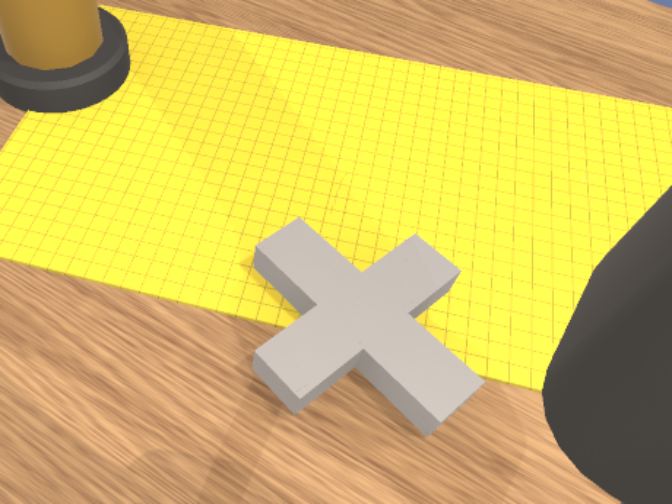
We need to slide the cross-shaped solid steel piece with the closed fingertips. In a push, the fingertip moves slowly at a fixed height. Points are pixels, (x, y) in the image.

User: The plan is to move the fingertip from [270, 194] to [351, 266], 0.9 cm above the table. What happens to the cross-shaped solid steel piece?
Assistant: It slides along with almost no turn.
